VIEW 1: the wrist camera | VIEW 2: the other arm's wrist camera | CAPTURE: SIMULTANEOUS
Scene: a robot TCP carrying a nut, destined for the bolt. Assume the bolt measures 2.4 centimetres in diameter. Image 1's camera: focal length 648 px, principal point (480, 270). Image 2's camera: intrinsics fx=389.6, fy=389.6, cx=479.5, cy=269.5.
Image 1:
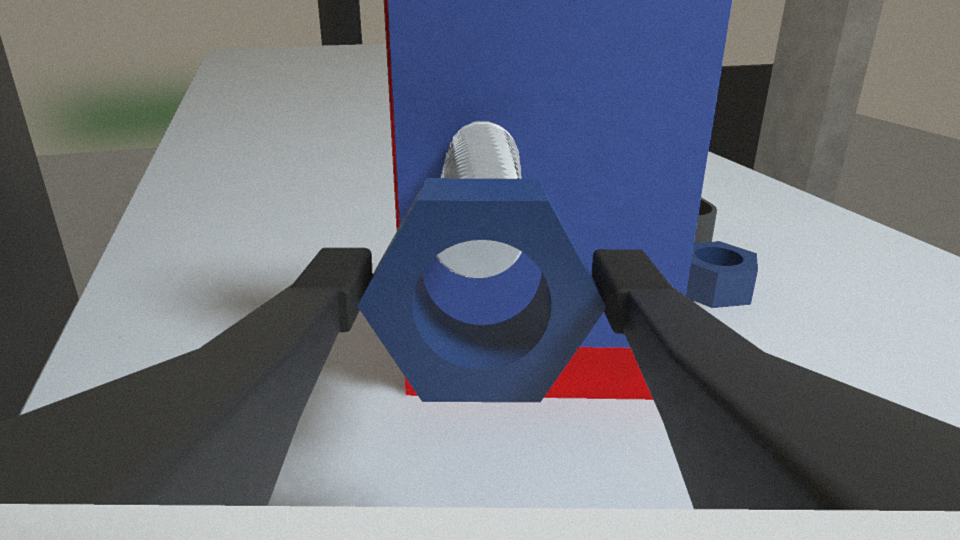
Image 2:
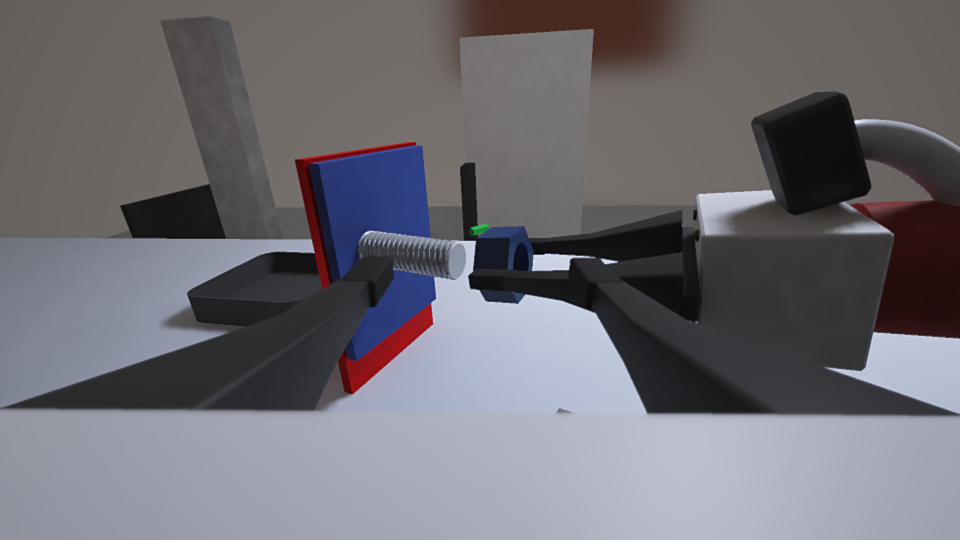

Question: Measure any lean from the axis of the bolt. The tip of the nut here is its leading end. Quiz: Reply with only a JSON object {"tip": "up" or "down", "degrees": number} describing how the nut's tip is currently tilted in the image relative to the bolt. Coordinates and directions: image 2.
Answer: {"tip": "down", "degrees": 7}
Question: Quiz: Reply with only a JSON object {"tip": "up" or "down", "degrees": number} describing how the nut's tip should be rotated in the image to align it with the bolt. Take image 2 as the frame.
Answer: {"tip": "up", "degrees": 7}
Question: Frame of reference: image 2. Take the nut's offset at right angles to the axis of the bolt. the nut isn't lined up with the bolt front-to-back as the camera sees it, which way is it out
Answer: back, away from the camera
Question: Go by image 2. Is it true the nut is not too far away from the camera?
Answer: No
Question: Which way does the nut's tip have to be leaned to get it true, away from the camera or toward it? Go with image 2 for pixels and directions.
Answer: Toward
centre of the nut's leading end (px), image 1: (482, 270)
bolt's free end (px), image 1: (477, 235)
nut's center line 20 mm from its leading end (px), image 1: (481, 306)
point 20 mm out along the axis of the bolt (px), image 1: (474, 272)
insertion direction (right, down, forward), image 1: [0.02, -0.43, 0.90]
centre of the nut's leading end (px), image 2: (488, 263)
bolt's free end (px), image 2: (457, 261)
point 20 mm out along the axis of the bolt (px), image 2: (487, 265)
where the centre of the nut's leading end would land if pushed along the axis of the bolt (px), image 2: (458, 259)
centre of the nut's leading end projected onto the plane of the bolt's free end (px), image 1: (483, 233)
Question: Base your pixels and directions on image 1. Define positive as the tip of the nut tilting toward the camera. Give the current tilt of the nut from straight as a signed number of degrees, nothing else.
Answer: -7
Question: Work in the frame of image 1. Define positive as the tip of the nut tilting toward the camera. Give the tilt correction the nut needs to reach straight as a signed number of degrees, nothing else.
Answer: 7
